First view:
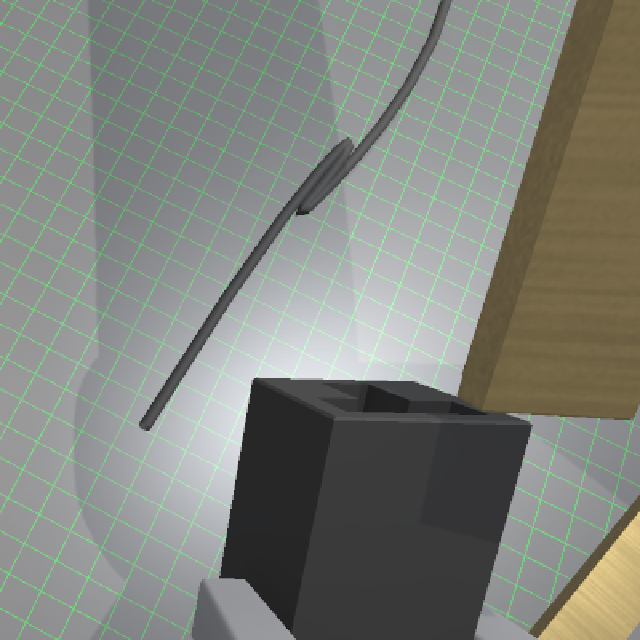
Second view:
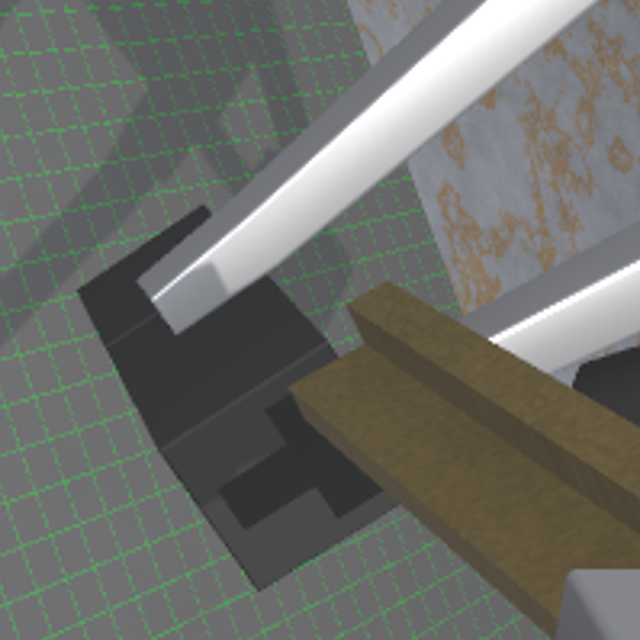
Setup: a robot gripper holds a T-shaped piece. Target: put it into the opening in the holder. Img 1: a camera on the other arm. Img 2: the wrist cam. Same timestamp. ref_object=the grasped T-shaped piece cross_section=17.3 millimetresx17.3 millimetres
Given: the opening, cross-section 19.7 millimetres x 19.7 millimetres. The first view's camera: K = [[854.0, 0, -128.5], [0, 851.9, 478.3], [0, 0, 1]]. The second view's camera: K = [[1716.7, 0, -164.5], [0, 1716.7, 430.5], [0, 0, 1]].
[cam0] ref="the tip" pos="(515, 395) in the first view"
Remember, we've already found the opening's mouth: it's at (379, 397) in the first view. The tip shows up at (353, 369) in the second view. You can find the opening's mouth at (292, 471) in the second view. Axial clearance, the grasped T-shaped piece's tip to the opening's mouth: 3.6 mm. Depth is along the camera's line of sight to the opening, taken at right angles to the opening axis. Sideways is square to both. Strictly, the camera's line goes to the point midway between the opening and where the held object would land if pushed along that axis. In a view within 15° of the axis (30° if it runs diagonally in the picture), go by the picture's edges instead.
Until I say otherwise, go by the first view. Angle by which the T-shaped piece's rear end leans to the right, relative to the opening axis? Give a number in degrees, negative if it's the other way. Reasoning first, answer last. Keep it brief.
Tip at (515, 395)
30 mm back along its center line: (597, 152)
If it were straight, that would be at (580, 152)
The difference has a component of 15.8 px to the right
At about 10.67 px/mm, that's 15.8 / 10.67 = 1.5 mm
Its rear end leans asin(1.5 / 30) = 3° that way, so its tip points to the left
Answer: +3

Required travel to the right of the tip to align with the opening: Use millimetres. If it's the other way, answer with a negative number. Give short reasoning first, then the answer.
Tip at (515, 395), opening at (379, 397)
Gap along the axis ≈ 3.6 mm
Pushed straight in, it lands at (508, 422)
Its miss has a component of 132.2 px to the right
Scale that way ≈ 8.45 px/mm
Offset = 132.2 / 8.45 = 15.6 mm
Answer: -15.6

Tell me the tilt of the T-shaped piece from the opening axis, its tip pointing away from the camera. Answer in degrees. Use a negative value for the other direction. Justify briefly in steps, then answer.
If it were straight, the T-shaped piece would be seen about 81° from end-on
It's seen about 77° from end-on
Its rear end leans 81 - 77 = 4° nearer to the camera, so its tip points further from the camera
Answer: +4

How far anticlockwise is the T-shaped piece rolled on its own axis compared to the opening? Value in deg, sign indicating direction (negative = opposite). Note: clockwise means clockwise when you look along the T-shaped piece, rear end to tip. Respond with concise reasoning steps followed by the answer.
Across its tip, its midline runs from (446, 391) to (586, 399)
Matched to the opening, that would run from (449, 393) to (581, 397)
So it's rolled about 6° clockwise
Answer: -6

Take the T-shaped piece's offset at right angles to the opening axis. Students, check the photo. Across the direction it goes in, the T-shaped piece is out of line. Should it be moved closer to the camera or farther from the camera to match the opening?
Farther

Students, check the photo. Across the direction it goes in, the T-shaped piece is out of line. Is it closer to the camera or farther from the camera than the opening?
Closer
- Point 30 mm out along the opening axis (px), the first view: (425, 183)
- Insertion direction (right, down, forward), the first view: [-0.02, 0.95, 0.32]
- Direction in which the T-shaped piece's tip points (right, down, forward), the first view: [-0.03, 0.92, 0.39]
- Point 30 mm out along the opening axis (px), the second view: (358, 565)
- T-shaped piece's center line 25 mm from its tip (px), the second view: (432, 427)
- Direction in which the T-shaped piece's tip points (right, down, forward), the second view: [-0.08, -0.31, 0.95]
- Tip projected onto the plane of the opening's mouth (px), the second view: (345, 360)

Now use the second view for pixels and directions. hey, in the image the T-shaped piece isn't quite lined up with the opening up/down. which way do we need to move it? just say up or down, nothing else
down

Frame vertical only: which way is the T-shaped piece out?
Toward the top
